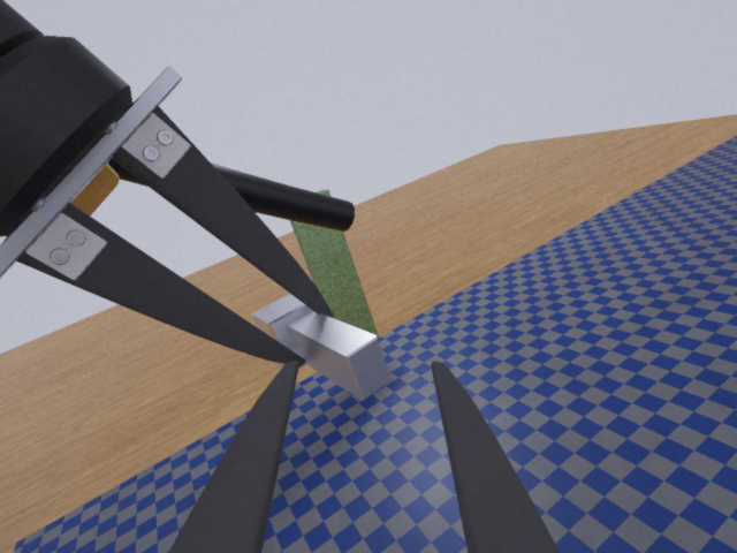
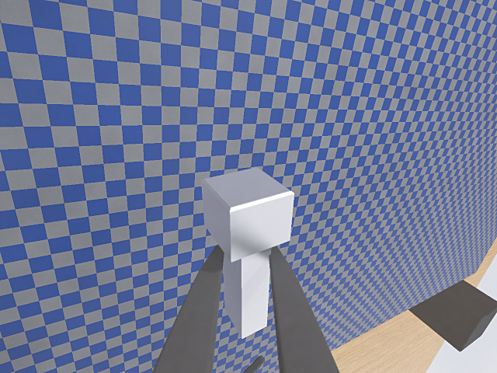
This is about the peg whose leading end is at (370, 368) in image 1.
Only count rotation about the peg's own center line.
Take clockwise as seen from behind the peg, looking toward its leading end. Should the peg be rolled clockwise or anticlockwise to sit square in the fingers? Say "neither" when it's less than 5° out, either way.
clockwise

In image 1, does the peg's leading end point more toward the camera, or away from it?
toward

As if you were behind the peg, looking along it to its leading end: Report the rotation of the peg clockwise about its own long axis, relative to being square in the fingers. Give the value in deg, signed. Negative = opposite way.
-29

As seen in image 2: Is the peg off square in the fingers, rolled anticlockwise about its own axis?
yes

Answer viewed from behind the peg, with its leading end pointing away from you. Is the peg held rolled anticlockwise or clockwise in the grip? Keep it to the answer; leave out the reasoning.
anticlockwise
